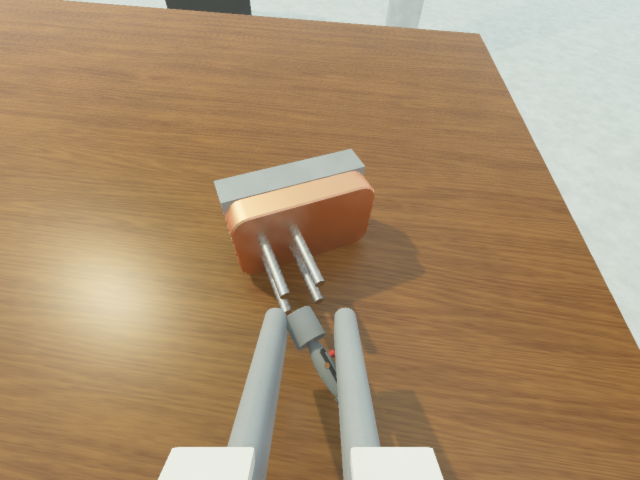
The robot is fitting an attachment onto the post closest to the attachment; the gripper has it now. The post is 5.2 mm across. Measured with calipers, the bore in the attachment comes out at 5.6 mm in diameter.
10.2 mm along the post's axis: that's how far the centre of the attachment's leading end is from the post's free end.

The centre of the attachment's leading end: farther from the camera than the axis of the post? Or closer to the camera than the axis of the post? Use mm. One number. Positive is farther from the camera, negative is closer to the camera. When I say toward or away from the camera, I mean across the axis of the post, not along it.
1.1
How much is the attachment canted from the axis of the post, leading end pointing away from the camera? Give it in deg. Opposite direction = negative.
-10
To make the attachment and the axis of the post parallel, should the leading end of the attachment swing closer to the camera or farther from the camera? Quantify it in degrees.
10° farther
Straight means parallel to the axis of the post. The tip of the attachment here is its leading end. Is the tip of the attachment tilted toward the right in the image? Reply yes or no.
no
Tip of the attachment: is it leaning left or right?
Left.
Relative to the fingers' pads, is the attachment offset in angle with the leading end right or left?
left
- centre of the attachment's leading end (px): (296,314)
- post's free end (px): (285,296)
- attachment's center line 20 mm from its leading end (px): (318,354)
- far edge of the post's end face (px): (286,298)
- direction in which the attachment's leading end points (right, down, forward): [-0.50, -0.77, 0.40]
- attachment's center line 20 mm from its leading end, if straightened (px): (313,355)
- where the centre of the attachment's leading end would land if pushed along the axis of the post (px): (289,295)
